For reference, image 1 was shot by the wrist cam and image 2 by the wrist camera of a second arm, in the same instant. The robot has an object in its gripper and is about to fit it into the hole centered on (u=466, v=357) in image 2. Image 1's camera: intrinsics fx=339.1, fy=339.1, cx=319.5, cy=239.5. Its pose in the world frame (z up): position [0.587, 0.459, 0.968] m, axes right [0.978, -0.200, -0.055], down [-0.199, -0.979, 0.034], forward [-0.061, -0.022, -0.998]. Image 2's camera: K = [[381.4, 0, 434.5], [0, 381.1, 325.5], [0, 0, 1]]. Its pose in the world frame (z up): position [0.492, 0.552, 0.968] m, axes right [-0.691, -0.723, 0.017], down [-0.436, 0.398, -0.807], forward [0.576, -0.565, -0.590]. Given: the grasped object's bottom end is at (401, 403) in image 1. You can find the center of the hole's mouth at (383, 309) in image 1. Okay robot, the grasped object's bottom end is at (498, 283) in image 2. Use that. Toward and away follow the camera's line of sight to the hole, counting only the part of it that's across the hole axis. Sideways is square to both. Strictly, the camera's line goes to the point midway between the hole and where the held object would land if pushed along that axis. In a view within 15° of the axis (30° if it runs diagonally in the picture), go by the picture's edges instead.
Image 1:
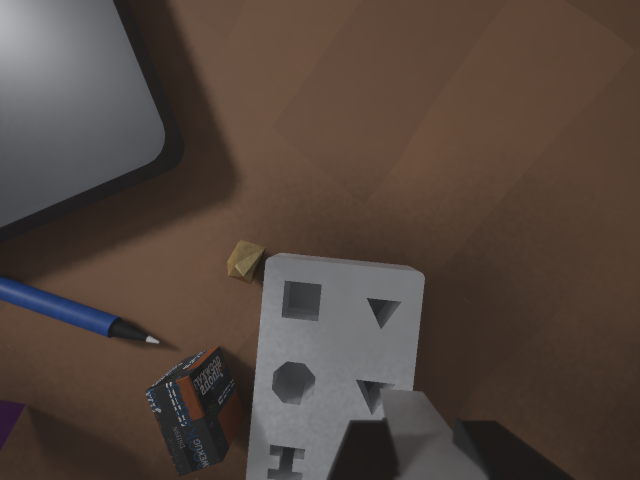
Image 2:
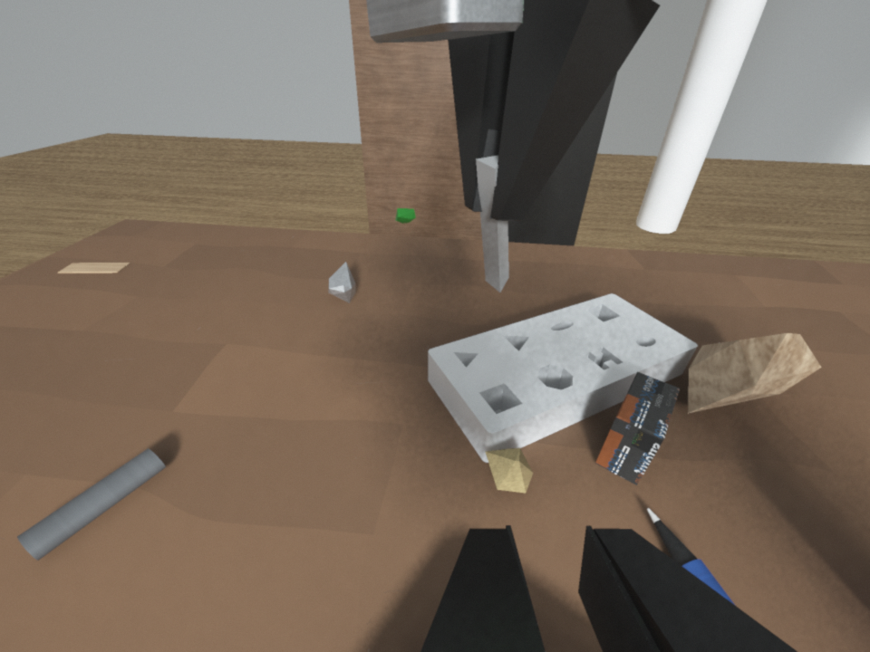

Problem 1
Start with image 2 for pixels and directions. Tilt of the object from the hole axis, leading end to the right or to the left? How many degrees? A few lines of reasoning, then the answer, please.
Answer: Leading end at (498, 283)
50 mm back along its center line: (494, 198)
If it were straight, that would be at (510, 187)
The difference has a component of 15.7 px to the left
At about 2.27 px/mm, that's 15.7 / 2.27 = 6.9 mm
Its rear end leans asin(6.9 / 50) = 8° that way, so its leading end points to the right
So: Right, 8°
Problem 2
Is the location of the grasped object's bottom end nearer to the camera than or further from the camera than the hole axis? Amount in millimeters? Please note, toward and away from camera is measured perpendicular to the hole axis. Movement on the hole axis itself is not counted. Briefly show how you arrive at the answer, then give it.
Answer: Image 2: leading end at (498, 283), hole at (466, 357)
Image 1: leading end at (401, 403), hole at (383, 309)
Let g be the gap along the axis, d the offset away from image 2's camera, and s the offset to the right in image 2
s ≈ 13.1 mm
In image 2 it looks 40.7 mm out along the axis: 0.76 g + 0.65 d - 0.03 s = 40.7
In image 1 it looks 26.1 mm out along the axis: 0.26 g + 0.91 d + 0.33 s = 26.1
Solving: g = 44.5 mm, d = 11.2 mm
So: Further, 11.2 mm
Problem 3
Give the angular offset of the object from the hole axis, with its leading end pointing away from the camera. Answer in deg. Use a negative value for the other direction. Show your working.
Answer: If it were straight, the object would be seen about 61° from end-on
It's seen about 48° from end-on
Its rear end leans 61 - 48 = 13° nearer to the camera, so its leading end points further from the camera
So: 13
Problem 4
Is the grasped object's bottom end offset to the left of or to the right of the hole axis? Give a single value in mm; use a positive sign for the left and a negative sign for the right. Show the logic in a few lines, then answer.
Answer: Leading end at (498, 283), hole at (466, 357)
Gap along the axis ≈ 44.6 mm
Pushed straight in, it lands at (489, 348)
Its miss has a component of 22.4 px to the right
Scale that way ≈ 1.71 px/mm
Offset = 22.4 / 1.71 = 13.1 mm
So: -13.1
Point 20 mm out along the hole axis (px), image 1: (390, 322)
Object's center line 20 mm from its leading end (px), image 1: (409, 423)
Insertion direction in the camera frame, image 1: [0.06, -0.03, 1.00]
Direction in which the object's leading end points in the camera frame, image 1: [0.13, 0.22, 0.97]
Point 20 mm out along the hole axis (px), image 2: (468, 330)
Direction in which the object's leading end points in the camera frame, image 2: [0.16, 0.66, 0.74]
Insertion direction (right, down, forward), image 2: [-0.02, 0.81, 0.59]
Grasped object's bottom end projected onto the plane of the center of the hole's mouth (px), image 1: (381, 349)
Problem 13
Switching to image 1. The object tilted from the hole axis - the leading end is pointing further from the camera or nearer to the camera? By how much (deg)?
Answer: Further, 15°
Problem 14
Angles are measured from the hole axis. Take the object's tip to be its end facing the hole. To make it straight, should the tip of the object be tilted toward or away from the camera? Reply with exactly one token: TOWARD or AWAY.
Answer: TOWARD
